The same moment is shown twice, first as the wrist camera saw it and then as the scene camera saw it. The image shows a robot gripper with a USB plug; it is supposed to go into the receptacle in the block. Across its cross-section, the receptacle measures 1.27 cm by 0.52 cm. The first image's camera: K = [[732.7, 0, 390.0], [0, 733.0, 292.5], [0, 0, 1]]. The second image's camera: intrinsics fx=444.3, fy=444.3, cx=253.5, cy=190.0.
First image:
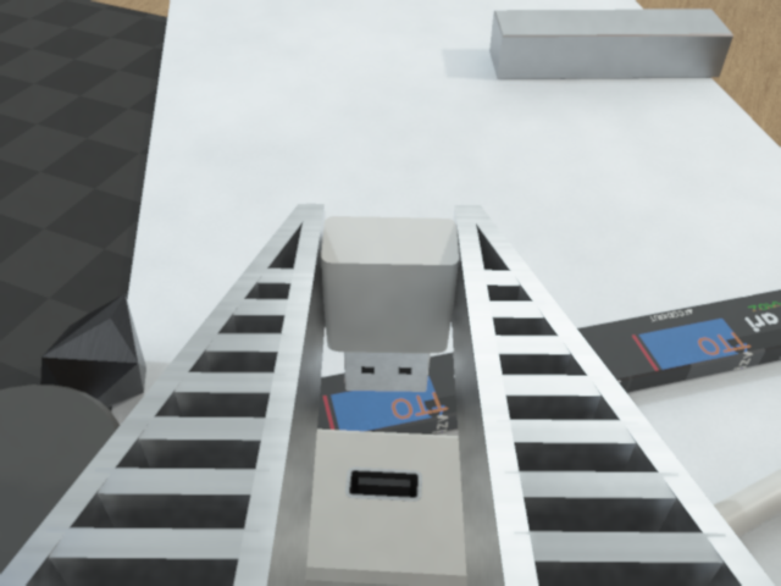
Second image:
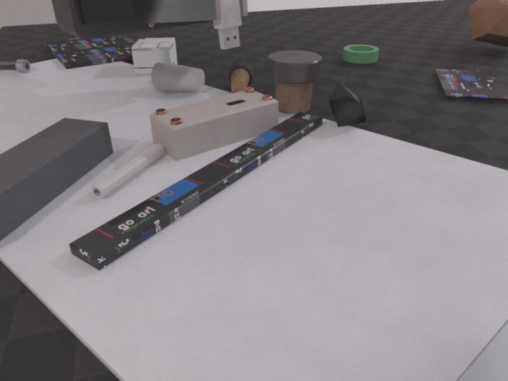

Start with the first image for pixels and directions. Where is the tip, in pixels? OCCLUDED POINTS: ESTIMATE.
(385, 379)
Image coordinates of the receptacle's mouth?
(384, 484)
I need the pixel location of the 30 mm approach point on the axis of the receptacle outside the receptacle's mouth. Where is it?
(384, 380)
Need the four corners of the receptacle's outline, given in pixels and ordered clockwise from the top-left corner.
(351, 470), (418, 473), (417, 498), (348, 494)
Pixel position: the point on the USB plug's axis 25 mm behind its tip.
(389, 268)
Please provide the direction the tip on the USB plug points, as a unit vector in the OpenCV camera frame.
[-0.02, 0.64, 0.77]
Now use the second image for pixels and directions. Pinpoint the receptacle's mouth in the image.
(235, 102)
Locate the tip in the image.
(230, 47)
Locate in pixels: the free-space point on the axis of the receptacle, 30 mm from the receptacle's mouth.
(234, 55)
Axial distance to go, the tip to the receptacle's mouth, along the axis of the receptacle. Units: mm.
34.3 mm
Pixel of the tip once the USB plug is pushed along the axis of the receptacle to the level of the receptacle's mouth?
(232, 101)
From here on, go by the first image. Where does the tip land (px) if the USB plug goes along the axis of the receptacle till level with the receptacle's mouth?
(385, 500)
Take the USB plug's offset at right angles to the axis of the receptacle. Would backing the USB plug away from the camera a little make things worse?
No
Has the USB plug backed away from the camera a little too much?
No
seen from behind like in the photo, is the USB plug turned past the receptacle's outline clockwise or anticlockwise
anticlockwise
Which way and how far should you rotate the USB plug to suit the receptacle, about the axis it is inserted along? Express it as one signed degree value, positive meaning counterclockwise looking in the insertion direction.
-2.8°
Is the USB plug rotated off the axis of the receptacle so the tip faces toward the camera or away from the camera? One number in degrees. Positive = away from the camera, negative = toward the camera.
6.4
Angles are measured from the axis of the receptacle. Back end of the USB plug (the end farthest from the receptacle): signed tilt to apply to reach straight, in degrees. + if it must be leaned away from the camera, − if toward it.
6.4°
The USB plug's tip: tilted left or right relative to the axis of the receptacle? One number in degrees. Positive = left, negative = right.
0.8
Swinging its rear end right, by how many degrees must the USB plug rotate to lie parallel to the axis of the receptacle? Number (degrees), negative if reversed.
-0.8
